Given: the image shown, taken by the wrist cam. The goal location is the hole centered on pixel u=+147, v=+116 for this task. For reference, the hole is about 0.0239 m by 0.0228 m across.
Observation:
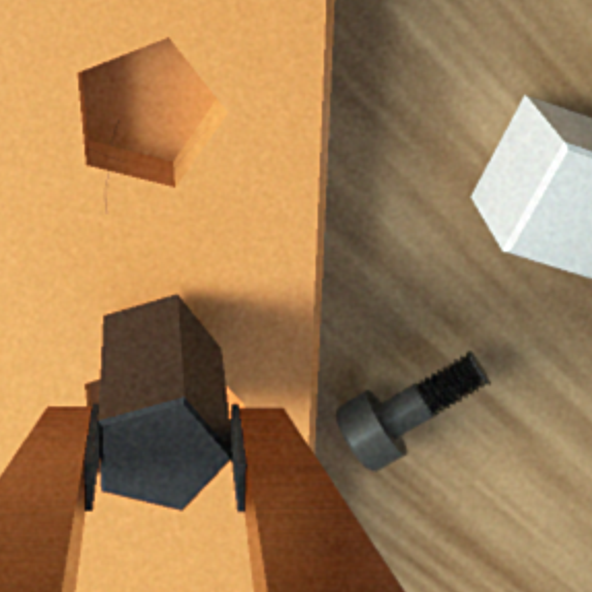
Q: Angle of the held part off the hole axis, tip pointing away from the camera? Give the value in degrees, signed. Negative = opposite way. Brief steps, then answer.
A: If it were straight, the held part would be seen about 32° from end-on
It's seen about 31° from end-on
Its back end leans 32 - 31 = 1° closer to the camera, so its tip points farther from the camera
Answer: 1

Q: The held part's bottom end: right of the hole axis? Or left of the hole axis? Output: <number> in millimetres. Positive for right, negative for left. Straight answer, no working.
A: 0.3

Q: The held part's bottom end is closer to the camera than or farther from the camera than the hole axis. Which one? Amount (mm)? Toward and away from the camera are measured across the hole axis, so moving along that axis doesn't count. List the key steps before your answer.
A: Tip at [156, 346], hole at [147, 116]
Gap along the axis ≈ 1.6 mm
Pushed straight in, it lands at [156, 341]
Its miss has a component of 224.2 px farther from the camera
Scale that way ≈ 5.47 px/mm
Offset = 224.2 / 5.47 = 41.0 mm
Answer: 41.0 mm farther

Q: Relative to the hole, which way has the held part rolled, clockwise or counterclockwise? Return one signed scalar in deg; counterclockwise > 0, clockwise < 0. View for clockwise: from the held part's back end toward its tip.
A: -3

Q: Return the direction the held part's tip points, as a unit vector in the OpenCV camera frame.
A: [-0.03, -0.58, 0.81]

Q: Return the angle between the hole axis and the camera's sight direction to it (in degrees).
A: 21

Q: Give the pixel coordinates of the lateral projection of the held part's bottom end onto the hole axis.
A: [147, 120]

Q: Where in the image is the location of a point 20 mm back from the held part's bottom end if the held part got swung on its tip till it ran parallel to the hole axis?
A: [158, 412]
